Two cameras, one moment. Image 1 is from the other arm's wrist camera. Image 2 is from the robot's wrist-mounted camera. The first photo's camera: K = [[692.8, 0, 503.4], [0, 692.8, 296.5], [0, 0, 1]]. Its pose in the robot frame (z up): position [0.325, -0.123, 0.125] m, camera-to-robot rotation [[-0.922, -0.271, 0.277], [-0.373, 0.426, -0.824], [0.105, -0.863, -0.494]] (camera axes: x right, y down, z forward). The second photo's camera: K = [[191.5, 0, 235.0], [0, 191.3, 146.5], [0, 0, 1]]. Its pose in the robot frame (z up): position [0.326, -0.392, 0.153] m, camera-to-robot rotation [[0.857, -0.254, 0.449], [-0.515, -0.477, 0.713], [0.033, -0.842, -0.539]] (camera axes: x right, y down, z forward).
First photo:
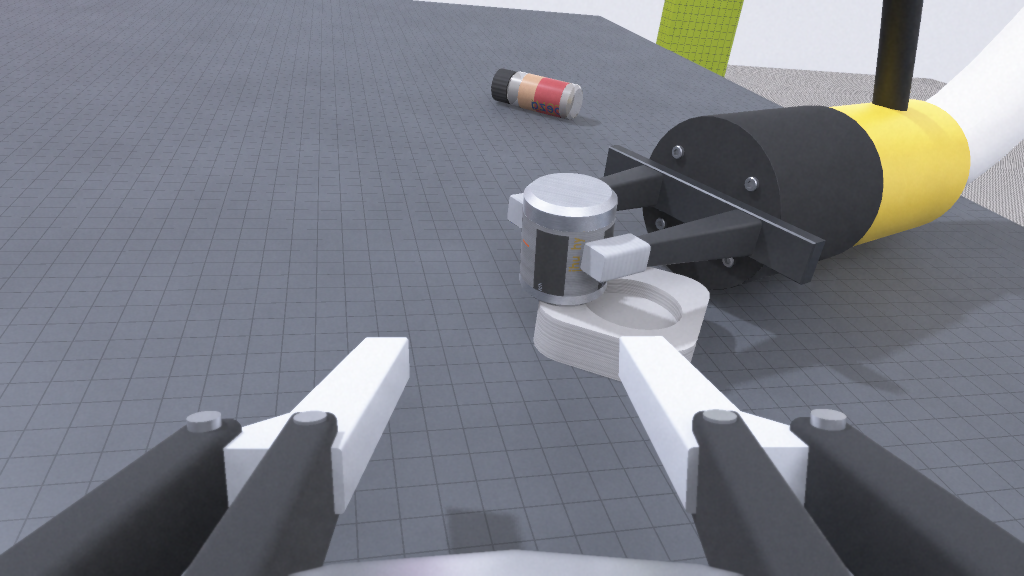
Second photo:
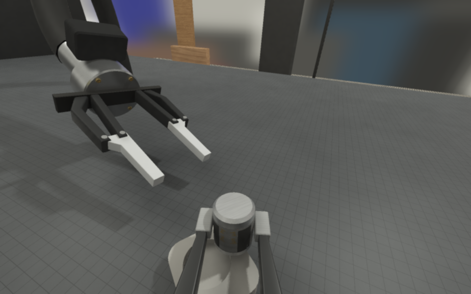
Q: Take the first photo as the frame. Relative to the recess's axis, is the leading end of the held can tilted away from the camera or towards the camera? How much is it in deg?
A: 5° away
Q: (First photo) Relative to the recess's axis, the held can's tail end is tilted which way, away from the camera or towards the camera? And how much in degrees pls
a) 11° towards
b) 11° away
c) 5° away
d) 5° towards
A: d
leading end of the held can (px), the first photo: (562, 285)
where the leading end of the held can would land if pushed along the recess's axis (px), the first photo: (561, 289)
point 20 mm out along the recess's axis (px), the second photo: (205, 245)
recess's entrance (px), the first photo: (632, 302)
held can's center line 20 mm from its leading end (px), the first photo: (567, 232)
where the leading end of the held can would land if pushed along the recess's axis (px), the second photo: (232, 240)
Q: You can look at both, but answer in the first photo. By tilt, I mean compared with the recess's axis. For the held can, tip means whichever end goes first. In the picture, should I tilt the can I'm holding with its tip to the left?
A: Yes
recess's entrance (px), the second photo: (207, 261)
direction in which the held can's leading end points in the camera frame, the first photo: [-0.03, 0.83, 0.55]
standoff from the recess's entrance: 1.4 mm
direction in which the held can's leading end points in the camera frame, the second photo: [-0.03, 0.89, 0.45]
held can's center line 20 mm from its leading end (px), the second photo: (233, 220)
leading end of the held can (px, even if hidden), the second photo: (233, 239)
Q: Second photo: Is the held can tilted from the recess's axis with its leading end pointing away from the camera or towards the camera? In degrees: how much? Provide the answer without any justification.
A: 6° towards
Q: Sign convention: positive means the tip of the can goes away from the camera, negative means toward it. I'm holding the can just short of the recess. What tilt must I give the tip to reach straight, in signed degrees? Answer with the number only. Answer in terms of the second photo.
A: 6
